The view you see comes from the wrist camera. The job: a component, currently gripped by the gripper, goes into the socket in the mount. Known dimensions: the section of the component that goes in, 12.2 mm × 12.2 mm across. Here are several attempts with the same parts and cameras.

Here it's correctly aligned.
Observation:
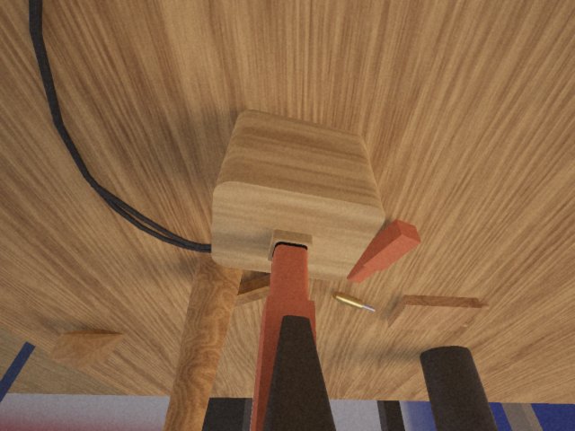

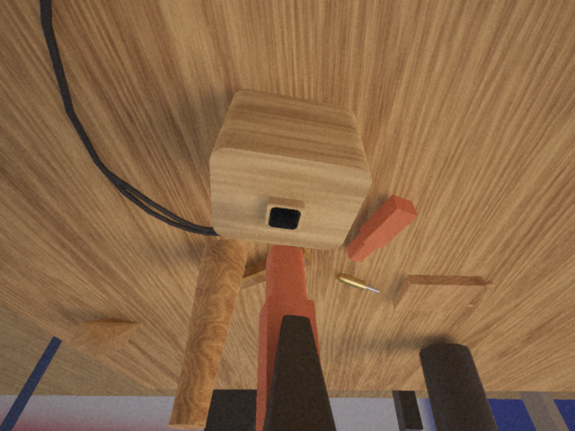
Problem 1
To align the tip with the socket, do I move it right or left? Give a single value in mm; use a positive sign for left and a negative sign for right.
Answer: 1
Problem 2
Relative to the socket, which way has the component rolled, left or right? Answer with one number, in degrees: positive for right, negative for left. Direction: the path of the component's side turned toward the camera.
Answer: 7
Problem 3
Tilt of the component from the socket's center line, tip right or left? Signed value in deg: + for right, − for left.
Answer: -4
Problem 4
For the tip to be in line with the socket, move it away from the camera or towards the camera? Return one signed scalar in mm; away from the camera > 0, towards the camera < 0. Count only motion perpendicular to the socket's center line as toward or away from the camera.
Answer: -3
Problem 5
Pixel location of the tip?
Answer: (284, 254)
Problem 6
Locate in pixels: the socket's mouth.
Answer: (284, 218)
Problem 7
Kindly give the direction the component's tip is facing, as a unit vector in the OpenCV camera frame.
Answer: [-0.06, -0.73, 0.68]
